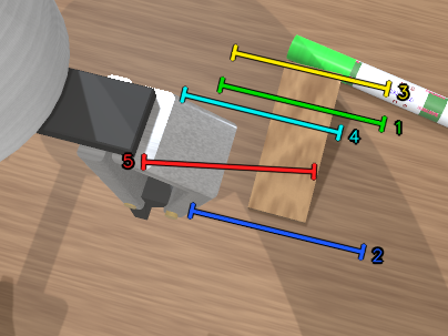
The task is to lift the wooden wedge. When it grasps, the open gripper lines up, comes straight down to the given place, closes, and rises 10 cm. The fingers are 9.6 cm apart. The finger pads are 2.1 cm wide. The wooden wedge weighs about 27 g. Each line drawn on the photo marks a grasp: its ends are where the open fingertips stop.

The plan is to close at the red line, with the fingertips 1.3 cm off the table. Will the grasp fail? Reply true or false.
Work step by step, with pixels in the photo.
Open fingertips: (143, 162) and (314, 171)
Way in: a finger hits the wooden wedge at (322, 153).
Answer: true
